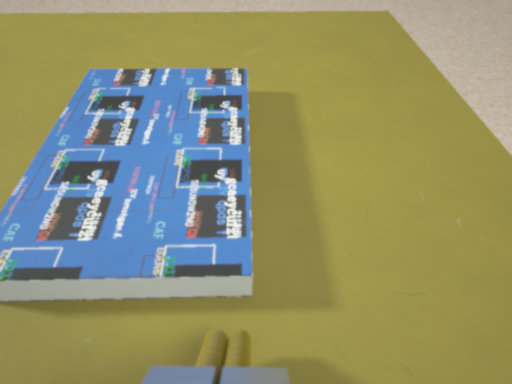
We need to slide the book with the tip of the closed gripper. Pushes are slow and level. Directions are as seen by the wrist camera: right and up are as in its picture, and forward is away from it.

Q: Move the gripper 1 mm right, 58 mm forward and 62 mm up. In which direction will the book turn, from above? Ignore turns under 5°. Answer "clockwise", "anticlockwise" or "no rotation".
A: anticlockwise

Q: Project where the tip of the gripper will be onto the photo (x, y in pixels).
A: (238, 197)
